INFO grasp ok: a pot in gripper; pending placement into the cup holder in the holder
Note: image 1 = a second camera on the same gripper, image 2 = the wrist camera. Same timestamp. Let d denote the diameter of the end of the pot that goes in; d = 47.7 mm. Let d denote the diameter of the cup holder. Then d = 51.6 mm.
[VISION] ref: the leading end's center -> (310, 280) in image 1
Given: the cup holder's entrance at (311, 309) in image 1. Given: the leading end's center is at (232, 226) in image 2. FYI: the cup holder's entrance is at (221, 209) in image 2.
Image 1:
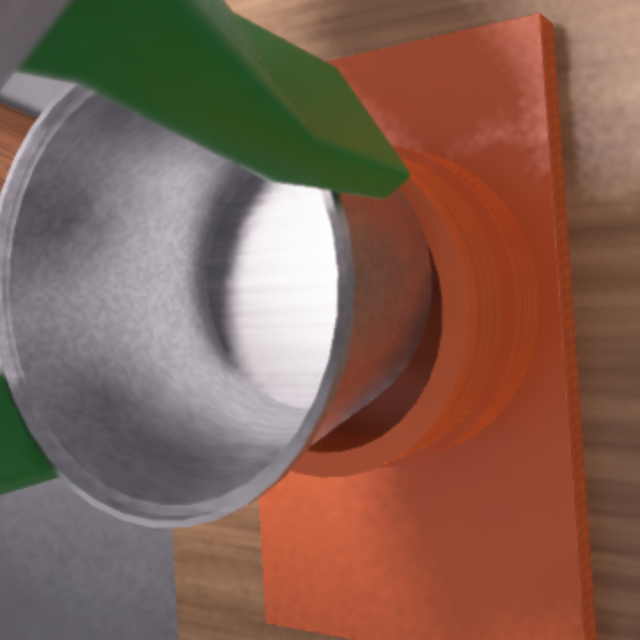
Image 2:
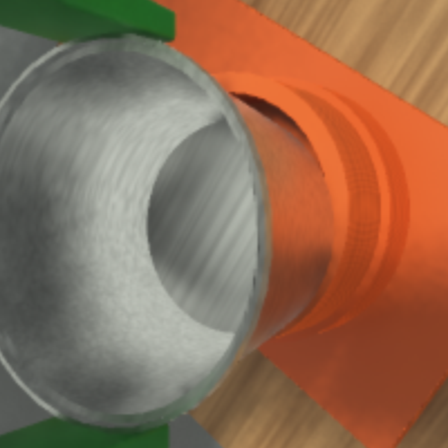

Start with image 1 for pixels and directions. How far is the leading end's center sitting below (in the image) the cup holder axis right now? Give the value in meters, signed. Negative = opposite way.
-0.005

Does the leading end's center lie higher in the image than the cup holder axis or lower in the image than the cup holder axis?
Higher
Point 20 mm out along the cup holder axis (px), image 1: (244, 315)
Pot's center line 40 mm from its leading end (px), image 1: (153, 285)
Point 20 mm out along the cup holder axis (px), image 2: (165, 209)
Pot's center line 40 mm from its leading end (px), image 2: (103, 231)
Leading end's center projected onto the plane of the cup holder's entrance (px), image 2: (235, 226)
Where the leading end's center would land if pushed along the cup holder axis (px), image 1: (314, 280)
